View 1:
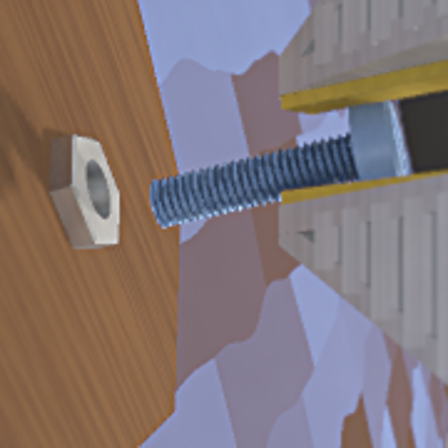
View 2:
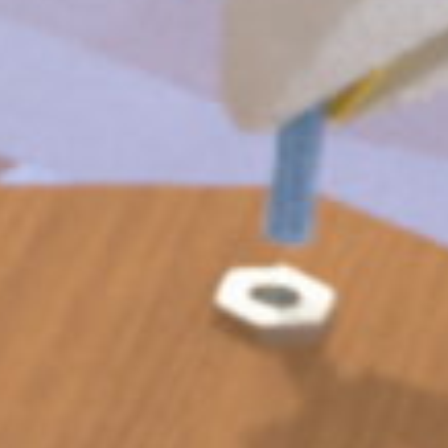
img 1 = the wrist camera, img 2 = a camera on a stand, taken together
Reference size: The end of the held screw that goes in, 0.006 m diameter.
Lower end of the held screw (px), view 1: (157,204)
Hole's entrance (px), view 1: (98,189)
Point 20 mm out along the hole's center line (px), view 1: (259,149)
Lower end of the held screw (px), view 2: (288,235)
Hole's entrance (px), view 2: (274,295)
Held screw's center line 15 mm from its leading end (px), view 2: (300,122)
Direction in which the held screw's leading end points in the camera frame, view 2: [-0.11, 0.81, 0.57]
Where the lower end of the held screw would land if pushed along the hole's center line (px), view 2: (283,282)
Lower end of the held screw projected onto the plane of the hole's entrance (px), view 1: (108,216)
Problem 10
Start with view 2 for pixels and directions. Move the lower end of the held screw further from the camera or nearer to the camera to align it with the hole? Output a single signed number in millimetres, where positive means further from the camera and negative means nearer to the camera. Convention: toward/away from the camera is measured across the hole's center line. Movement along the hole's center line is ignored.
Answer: -3.4
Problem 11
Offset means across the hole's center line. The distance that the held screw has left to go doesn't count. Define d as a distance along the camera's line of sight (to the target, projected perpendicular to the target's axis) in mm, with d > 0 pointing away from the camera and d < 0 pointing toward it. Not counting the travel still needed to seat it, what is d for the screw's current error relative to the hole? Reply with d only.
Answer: 3.4
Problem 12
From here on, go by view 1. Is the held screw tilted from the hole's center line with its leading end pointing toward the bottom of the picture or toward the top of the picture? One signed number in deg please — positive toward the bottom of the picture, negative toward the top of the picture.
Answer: 0
